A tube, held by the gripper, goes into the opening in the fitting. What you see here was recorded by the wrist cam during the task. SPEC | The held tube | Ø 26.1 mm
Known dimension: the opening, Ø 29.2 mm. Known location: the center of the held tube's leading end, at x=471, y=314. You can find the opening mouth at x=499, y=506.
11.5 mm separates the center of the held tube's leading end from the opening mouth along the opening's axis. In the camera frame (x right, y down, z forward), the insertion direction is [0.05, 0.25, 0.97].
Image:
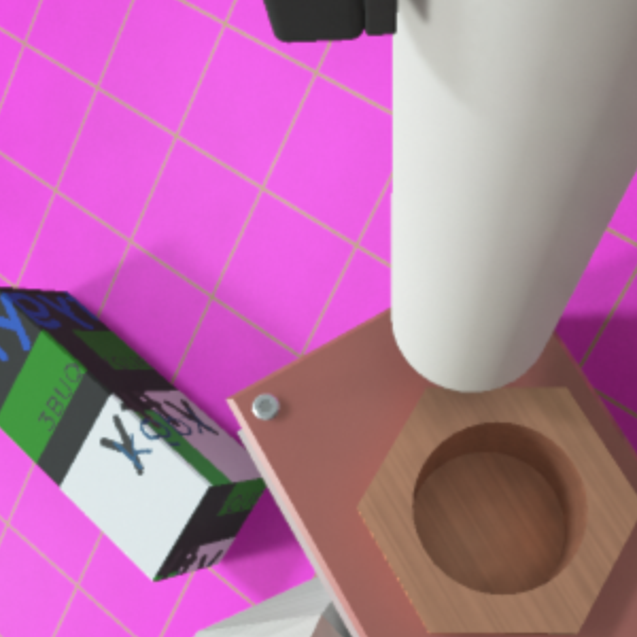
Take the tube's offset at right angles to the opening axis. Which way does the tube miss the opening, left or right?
left
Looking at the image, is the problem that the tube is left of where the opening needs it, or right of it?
It's left of it.
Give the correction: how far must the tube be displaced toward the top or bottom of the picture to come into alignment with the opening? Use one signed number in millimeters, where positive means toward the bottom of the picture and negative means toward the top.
+30.0 mm
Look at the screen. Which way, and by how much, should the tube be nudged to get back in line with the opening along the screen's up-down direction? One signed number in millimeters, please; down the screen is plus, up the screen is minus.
+30.0 mm
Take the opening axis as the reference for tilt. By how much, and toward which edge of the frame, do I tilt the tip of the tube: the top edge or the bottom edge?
2° toward the bottom edge
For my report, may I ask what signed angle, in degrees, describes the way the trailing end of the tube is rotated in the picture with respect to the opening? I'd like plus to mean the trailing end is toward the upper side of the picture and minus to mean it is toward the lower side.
-2°
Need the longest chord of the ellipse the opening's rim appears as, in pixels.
177
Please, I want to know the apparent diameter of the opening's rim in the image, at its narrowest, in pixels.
170
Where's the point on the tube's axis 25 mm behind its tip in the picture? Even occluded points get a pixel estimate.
x=483, y=263
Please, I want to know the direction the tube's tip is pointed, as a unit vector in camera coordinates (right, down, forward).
[0.05, 0.21, 0.98]
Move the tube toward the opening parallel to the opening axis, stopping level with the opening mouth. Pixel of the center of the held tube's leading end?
x=466, y=336
